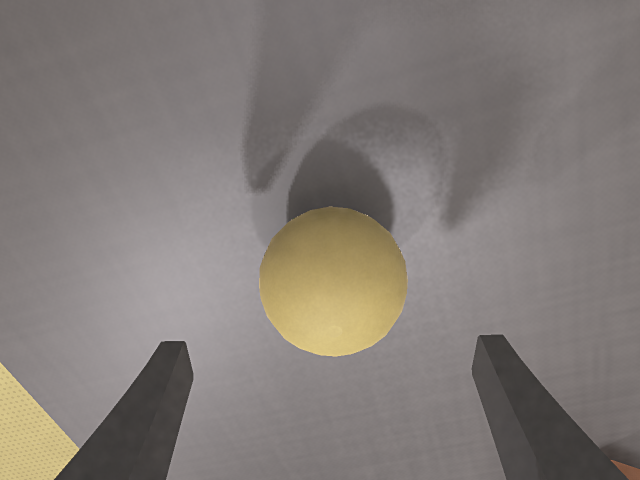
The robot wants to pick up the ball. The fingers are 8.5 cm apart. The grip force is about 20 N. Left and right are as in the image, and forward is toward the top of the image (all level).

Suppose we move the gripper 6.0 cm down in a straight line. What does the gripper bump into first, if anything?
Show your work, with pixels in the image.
Path of the gripper's tip: (331, 355) to (328, 247)
Height above the table: 4.9 cm to -1.1 cm
After 4.9 cm, a finger hits the table at (440, 245).
Answer: The table
